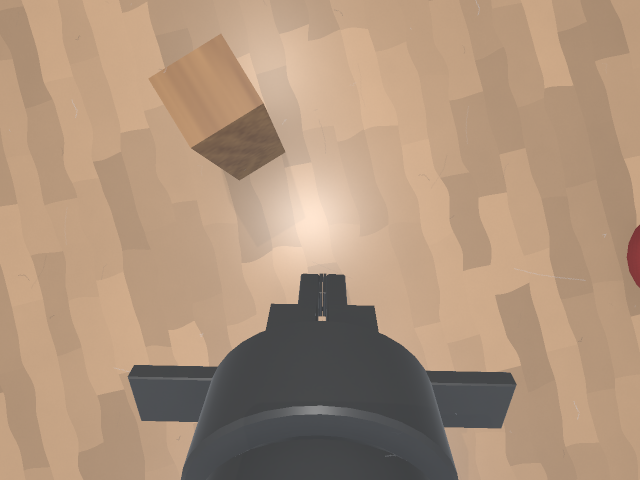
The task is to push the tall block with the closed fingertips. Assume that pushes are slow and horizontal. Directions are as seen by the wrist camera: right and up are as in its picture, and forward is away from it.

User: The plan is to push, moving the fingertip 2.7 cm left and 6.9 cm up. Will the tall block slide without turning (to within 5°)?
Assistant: No.

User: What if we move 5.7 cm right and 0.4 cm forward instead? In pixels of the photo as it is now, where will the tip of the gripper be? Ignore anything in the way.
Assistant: (436, 284)

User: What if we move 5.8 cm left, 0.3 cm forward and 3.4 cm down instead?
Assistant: (206, 352)

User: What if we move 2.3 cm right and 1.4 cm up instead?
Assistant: (369, 256)

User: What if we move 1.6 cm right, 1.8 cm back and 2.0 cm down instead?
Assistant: (358, 334)

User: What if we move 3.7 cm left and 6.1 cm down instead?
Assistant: (247, 409)

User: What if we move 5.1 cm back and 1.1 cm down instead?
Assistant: (323, 330)
